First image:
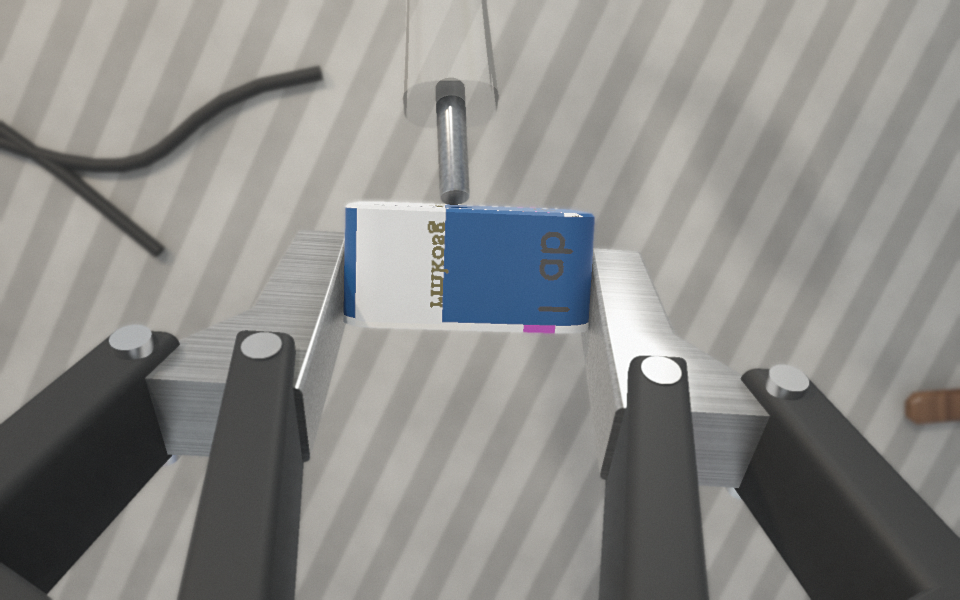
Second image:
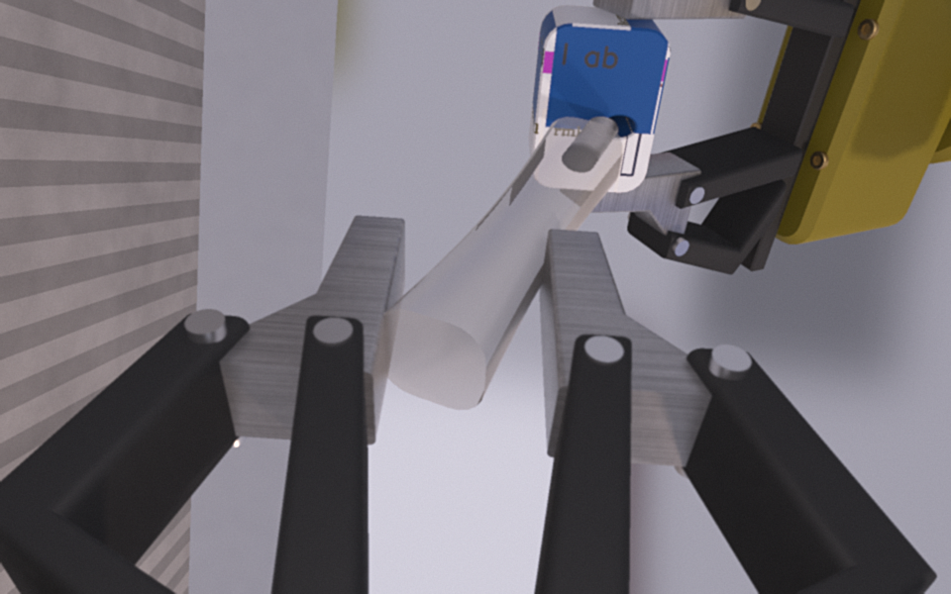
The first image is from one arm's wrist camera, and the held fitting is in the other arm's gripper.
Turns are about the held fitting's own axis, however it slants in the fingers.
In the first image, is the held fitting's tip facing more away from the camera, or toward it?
toward

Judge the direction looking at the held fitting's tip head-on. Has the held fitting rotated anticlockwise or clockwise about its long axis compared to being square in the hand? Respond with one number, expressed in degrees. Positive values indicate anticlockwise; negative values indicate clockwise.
-1

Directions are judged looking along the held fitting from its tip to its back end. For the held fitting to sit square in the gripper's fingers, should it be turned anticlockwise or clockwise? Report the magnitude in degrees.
1° anticlockwise
